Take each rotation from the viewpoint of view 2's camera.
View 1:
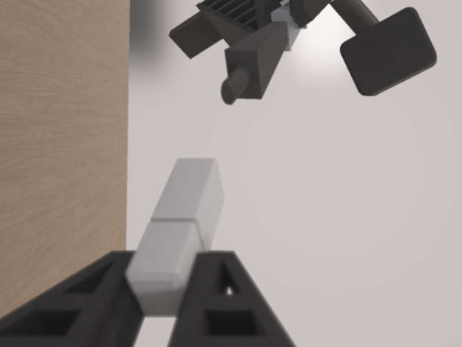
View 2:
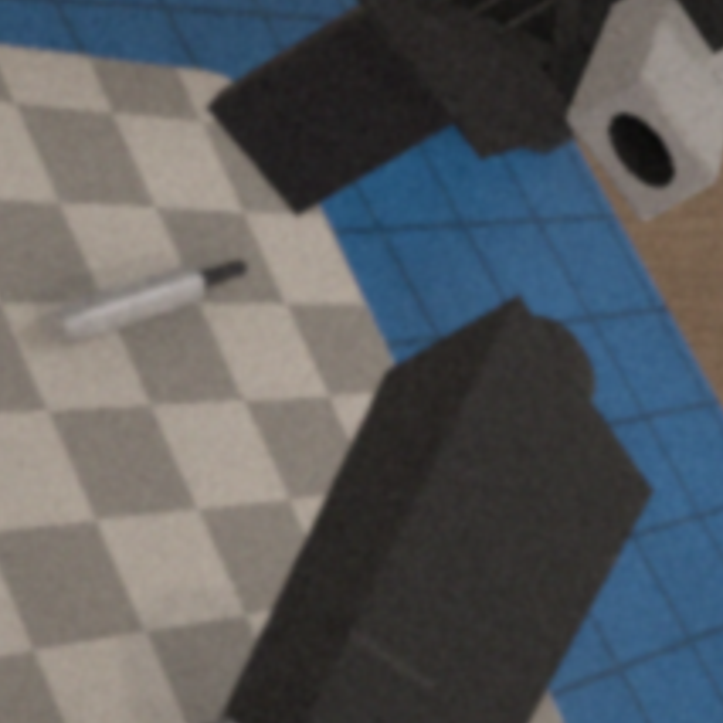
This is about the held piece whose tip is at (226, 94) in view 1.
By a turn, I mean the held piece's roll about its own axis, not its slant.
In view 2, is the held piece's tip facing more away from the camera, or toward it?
away
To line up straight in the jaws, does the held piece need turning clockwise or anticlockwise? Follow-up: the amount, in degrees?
30 deg clockwise
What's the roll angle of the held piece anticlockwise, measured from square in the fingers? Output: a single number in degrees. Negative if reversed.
30
